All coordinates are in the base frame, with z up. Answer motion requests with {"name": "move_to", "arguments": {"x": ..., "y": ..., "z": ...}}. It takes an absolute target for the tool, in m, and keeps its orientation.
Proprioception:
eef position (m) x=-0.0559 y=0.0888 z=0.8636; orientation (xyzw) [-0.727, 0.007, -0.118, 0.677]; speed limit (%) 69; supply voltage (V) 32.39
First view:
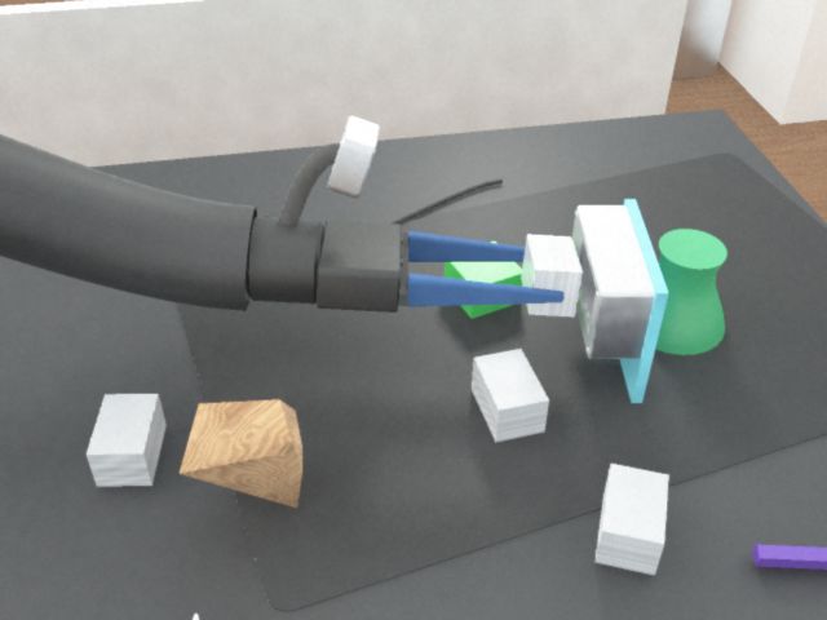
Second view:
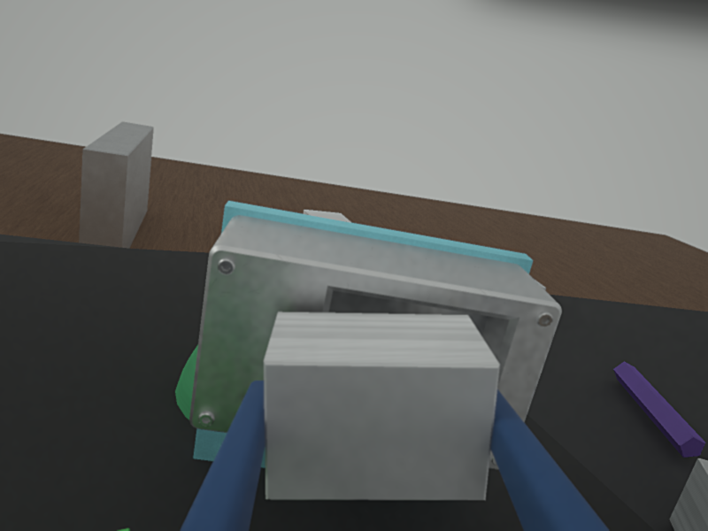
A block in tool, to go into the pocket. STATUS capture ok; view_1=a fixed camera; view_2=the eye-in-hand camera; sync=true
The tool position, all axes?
x=-0.0559 y=0.0888 z=0.8636
